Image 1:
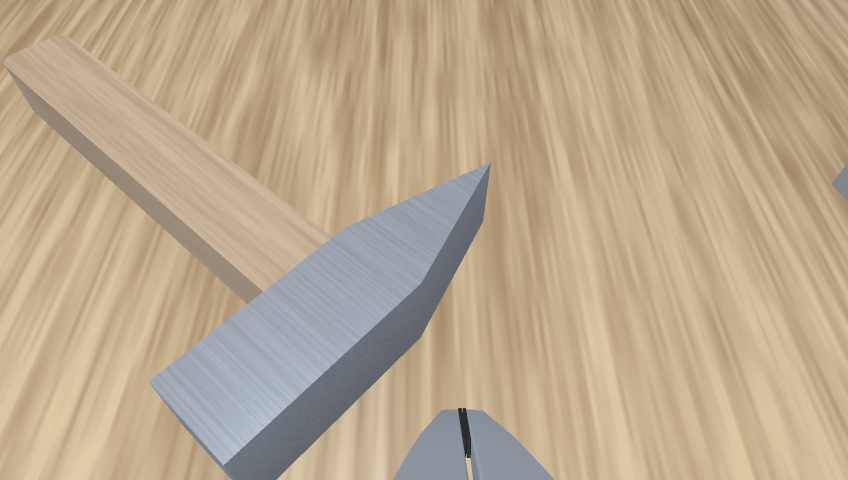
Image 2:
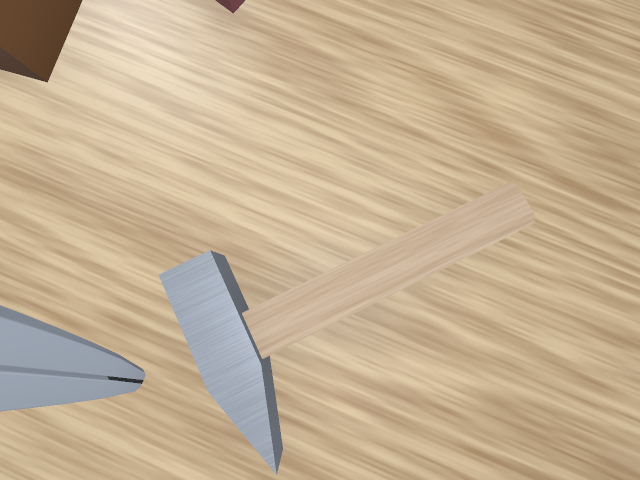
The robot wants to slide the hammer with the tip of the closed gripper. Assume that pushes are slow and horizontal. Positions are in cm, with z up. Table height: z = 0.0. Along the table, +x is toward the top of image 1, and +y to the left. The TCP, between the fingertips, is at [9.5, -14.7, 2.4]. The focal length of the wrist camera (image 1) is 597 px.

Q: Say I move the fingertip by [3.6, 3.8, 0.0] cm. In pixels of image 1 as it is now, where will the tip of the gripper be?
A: [321, 294]

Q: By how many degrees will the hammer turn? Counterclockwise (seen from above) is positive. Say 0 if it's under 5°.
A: 0

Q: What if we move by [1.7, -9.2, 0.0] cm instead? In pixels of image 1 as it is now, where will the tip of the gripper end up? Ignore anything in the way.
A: [806, 356]

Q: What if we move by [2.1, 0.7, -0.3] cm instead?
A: [430, 345]

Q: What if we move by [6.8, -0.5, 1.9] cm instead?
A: [473, 166]

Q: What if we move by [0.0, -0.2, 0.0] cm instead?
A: [469, 416]

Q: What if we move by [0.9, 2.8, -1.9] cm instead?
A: [357, 412]
